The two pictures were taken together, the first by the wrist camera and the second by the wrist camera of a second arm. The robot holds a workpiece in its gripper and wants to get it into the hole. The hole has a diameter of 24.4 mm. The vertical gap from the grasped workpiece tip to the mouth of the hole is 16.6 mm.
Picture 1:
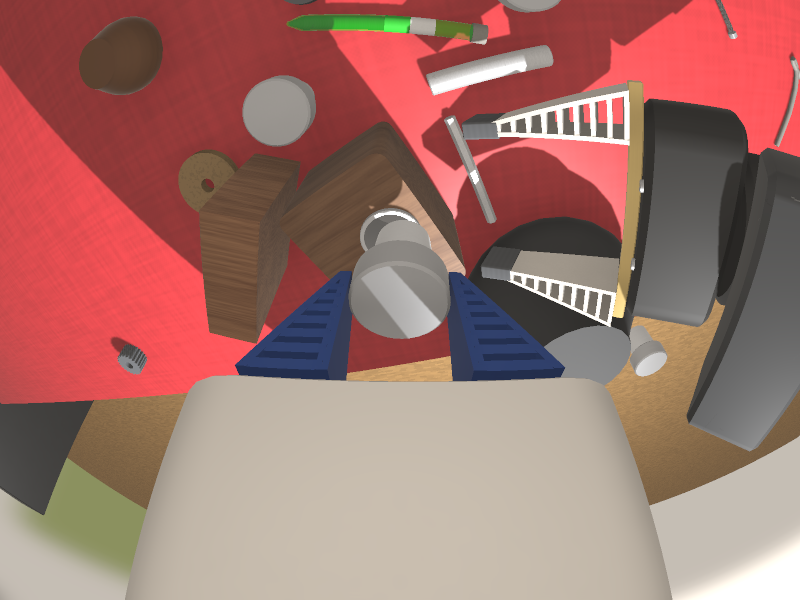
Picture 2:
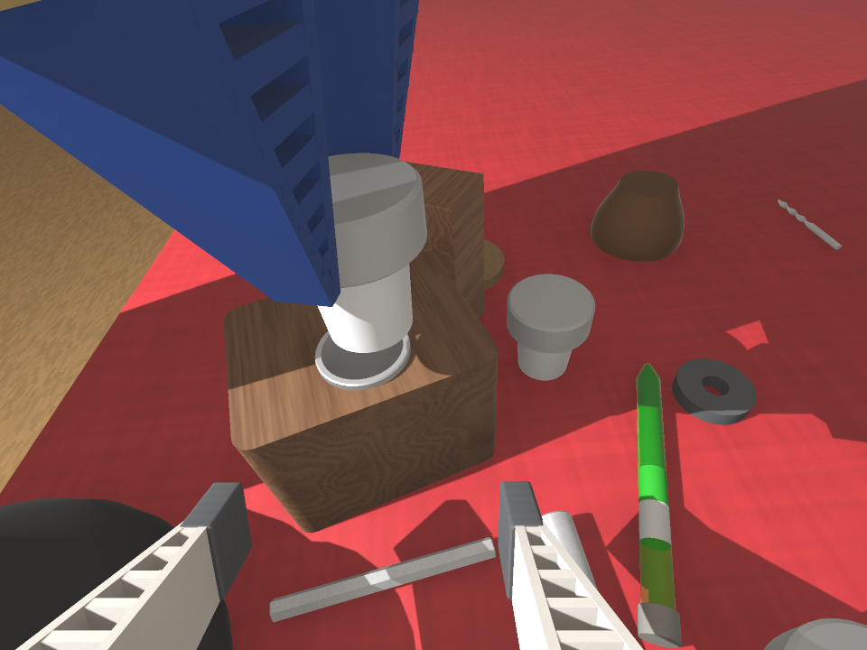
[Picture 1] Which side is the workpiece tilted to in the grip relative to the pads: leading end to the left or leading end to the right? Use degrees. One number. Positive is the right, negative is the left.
+3
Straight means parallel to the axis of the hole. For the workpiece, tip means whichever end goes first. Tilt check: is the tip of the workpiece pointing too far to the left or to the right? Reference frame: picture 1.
right
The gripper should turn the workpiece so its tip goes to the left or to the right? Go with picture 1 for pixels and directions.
So the tip goes to the left.
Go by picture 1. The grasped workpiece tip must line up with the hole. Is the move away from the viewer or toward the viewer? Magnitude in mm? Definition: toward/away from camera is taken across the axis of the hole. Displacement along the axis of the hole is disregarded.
Away, 8.1 mm
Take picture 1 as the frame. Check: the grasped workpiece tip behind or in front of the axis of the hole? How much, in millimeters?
In front, 8.1 mm
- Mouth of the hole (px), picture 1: (391, 238)
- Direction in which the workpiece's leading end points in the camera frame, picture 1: [0.05, -0.65, 0.76]
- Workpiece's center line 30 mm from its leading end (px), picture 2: (346, 217)
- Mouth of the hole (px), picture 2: (362, 346)
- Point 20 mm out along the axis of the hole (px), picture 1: (389, 264)
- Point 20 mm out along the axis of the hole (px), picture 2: (346, 295)
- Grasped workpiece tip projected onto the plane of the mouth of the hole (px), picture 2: (382, 364)
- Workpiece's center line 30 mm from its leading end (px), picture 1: (400, 291)
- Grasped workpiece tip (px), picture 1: (403, 243)
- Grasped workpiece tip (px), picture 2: (371, 322)
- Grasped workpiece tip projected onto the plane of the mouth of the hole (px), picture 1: (403, 223)
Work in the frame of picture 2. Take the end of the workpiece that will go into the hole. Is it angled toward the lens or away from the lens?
Toward the lens
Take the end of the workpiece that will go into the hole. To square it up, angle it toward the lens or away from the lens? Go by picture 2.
Away from the lens
